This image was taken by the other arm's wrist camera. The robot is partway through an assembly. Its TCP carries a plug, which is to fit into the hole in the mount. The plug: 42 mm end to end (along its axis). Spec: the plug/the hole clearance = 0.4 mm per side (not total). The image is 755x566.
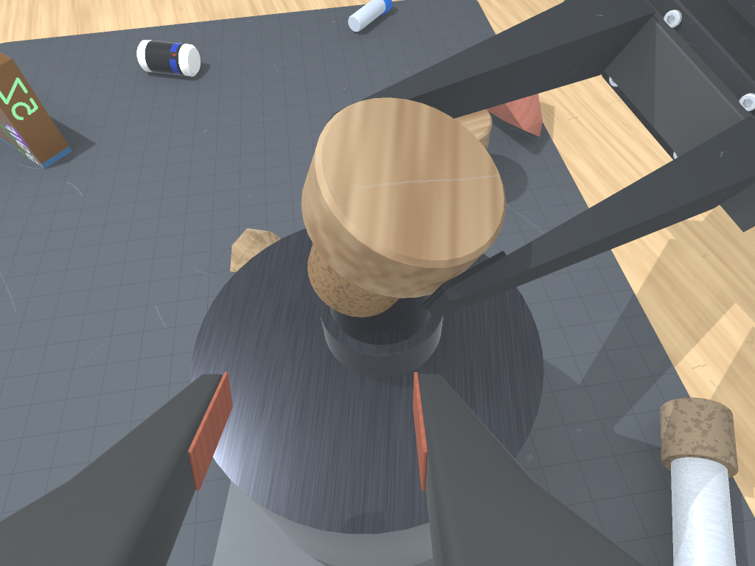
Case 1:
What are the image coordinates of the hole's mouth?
(381, 299)
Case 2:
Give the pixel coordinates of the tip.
(356, 271)
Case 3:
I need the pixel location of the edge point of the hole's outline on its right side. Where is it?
(433, 295)
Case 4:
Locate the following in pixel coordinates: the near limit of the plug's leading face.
(356, 316)
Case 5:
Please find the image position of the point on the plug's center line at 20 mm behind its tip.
(380, 232)
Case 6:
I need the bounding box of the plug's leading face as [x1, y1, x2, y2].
[307, 228, 402, 317]
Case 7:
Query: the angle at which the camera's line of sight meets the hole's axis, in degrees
34
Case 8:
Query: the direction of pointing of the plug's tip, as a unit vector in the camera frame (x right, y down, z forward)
[-0.30, 0.42, 0.86]
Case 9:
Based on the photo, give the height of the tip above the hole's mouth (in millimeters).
11.6
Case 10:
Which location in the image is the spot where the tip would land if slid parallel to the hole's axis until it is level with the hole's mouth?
(359, 296)
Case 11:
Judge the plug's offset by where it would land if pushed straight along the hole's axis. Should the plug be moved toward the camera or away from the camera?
toward the camera
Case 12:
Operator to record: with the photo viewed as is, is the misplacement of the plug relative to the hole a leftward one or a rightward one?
Leftward
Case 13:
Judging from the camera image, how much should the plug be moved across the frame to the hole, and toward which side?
6.1 mm toward the right
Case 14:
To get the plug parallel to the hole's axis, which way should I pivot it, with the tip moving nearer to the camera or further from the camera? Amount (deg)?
11 degrees nearer
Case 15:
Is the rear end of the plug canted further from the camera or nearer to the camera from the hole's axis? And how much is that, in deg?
11 degrees nearer
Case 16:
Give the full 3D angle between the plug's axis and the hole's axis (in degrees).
22
